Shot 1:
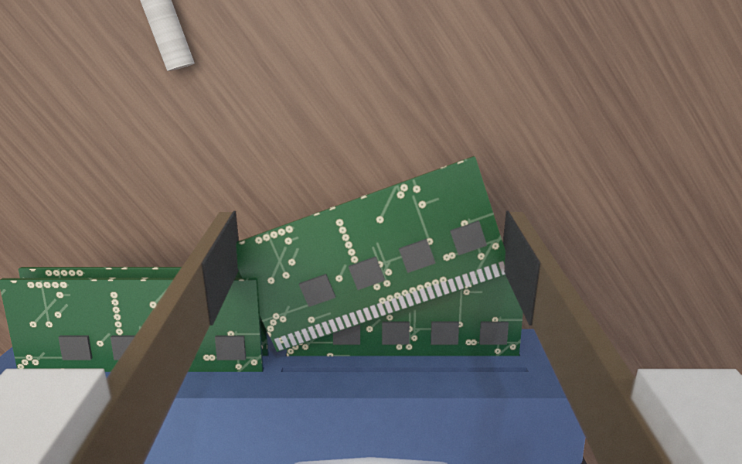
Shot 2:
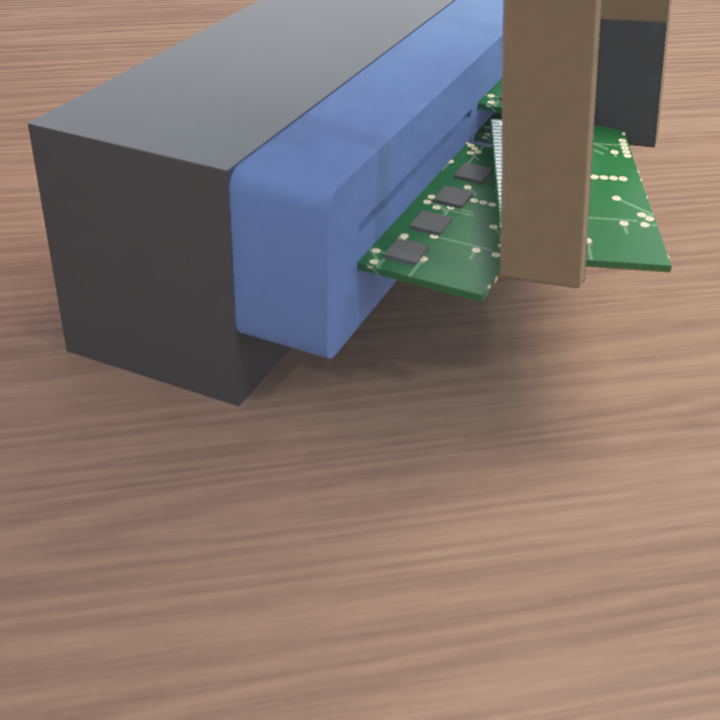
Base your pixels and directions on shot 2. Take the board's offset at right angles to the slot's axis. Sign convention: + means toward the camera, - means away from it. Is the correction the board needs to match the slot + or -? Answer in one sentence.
The correction is +.
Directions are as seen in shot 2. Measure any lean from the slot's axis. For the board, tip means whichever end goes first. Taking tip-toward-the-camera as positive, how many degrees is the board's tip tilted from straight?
19 degrees
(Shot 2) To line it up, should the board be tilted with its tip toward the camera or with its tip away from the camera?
Tilt it 19° with its tip away from the camera.
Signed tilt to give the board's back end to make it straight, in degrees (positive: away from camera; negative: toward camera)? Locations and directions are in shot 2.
-19°
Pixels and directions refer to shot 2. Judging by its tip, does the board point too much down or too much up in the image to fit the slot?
down
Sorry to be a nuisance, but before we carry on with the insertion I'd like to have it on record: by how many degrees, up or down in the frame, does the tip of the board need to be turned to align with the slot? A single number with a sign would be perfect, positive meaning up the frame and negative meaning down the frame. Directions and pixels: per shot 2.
+8°
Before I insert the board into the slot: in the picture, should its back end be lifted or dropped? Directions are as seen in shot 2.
Dropped
